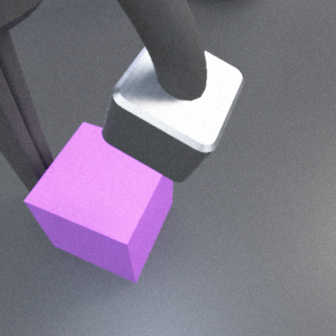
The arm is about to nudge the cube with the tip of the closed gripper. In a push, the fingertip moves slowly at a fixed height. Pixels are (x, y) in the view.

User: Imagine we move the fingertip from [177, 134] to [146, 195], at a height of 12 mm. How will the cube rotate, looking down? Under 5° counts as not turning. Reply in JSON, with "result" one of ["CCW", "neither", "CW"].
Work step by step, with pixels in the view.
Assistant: In the view, it goes mostly down.
The center of mass is at [109, 202]. Projected to the push's height, it's at [112, 214].
The push's line passes right of the center of mass.
Pushing down, right of the center of mass, turns it clockwise.
Answer: {"result": "CW"}
